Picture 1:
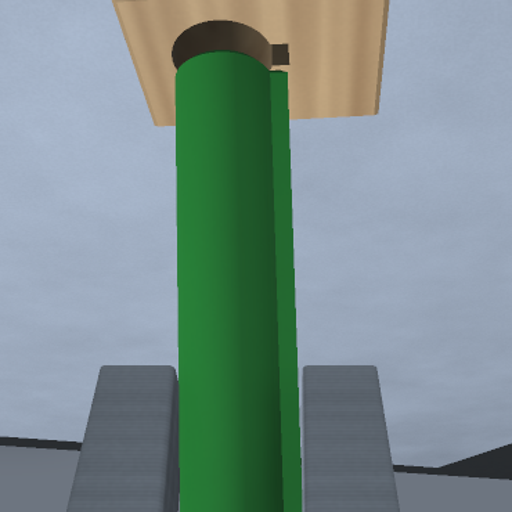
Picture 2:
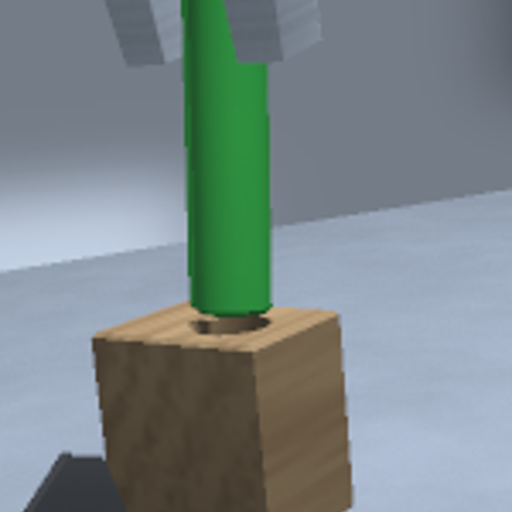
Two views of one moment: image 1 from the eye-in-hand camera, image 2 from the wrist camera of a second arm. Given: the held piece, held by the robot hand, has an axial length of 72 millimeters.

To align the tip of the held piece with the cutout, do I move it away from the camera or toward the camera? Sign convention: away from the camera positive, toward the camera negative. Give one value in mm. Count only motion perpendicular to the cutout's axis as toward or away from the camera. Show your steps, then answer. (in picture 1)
Picture 1: leading end at (223, 74), cutout at (222, 58)
Picture 2: leading end at (234, 312), cutout at (232, 325)
Let g be the gap along the axis, d the offset away from picture 1's camera, and s the offset to the right in picture 1
s ≈ 0.1 mm
In picture 1 it looks 2.3 mm out along the axis: 0.77 g + 0.64 d = 2.3
In picture 2 it looks 0.6 mm across the axis (right is positive): 0.71 d - 0.71 s = 0.6
Solving: g = 2.2 mm, d = 0.9 mm
=> -0.9
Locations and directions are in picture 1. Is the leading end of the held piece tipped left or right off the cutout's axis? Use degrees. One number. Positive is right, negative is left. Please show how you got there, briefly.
Leading end at (223, 74)
50 mm back along its center line: (230, 407)
If it were straight, that would be at (225, 398)
The difference has a component of 5.4 px right
At about 7.43 px/mm, that's 5.4 / 7.43 = 0.7 mm
Its rear end leans asin(0.7 / 50) = 1° that way, so its leading end points left
=> -1
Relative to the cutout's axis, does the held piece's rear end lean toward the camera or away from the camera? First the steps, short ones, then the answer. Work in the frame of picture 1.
Leading end at (223, 74)
50 mm back along its center line: (230, 407)
If it were straight, that would be at (225, 398)
The difference has a component of 12.2 px away from the camera
At about 2.08 px/mm, that's 12.2 / 2.08 = 5.9 mm
Its rear end leans asin(5.9 / 50) = 7° that way, so its leading end points toward the camera
=> away
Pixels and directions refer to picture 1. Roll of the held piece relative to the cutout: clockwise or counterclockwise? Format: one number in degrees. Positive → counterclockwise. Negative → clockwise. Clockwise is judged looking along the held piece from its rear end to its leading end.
-3
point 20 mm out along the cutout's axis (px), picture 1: (223, 177)
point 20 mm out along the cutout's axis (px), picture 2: (221, 219)
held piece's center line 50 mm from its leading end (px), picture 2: (228, 40)
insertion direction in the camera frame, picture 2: [0.07, 0.97, 0.22]
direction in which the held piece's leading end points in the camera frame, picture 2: [0.01, 0.99, 0.12]
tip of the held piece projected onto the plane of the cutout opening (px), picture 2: (235, 324)
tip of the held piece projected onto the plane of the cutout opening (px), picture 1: (223, 62)
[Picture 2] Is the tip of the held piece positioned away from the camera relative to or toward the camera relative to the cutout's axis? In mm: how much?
away, 0.8 mm
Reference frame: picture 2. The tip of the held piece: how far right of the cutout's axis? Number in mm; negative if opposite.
0.6
